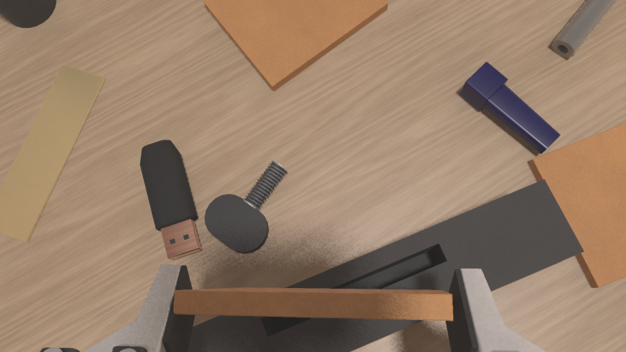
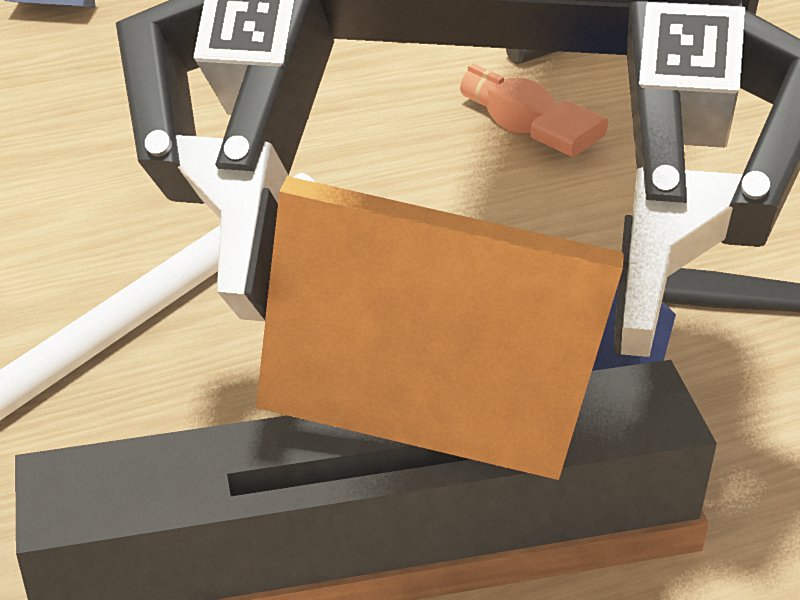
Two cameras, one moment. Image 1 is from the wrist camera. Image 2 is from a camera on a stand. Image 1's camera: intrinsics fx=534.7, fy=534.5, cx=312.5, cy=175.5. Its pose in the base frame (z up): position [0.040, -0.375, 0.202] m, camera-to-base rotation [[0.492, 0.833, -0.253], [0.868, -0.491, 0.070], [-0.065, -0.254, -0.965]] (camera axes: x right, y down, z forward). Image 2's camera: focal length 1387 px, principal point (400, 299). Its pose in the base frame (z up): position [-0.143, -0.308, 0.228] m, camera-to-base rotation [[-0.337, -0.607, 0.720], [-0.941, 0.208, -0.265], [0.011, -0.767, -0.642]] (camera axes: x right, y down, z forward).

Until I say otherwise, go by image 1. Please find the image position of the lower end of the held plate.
(340, 297)
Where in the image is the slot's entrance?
(354, 289)
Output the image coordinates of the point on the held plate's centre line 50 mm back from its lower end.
(306, 304)
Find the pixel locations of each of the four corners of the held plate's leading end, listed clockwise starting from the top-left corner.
(245, 287), (441, 290), (442, 308), (244, 304)
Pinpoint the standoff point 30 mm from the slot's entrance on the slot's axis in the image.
(355, 283)
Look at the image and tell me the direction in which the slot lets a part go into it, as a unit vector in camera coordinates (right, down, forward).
[0.07, 0.25, 0.96]
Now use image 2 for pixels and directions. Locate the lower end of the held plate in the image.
(408, 435)
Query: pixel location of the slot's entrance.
(383, 461)
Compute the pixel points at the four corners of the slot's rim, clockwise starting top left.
(226, 473), (528, 428), (537, 449), (230, 496)
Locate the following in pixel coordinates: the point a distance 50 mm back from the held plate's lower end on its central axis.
(451, 223)
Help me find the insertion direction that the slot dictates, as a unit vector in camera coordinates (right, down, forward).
[-0.01, 0.77, 0.64]
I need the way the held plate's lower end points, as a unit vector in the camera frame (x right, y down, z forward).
[-0.14, 0.78, 0.60]
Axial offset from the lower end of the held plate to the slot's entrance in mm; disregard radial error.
5.4 mm
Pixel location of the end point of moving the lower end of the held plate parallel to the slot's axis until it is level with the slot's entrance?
(407, 454)
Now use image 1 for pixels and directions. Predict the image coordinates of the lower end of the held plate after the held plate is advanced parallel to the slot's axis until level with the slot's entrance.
(340, 298)
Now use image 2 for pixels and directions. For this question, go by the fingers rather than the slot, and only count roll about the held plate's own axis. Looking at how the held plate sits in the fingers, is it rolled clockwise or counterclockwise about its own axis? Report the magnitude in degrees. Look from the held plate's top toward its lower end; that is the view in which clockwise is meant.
0°
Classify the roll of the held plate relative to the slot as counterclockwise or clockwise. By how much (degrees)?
clockwise, 23°
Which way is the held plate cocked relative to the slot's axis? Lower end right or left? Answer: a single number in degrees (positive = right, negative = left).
-8
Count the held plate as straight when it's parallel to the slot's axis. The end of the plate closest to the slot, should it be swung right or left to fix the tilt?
It should be swung right.
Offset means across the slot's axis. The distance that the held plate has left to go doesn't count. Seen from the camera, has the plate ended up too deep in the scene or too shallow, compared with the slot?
Too deep
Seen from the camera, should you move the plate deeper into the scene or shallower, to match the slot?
Shallower
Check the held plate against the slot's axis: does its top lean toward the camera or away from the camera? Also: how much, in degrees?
away, 2°
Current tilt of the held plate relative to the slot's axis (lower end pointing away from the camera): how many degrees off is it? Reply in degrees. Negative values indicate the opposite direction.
-2
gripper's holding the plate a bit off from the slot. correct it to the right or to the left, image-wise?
to the left
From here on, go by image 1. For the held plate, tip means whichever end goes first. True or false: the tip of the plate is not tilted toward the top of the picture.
False
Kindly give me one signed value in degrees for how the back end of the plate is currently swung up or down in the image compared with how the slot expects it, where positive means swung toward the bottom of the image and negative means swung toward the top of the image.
+4°
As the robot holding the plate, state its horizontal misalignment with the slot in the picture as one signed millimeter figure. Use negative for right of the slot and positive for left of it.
+4.3 mm
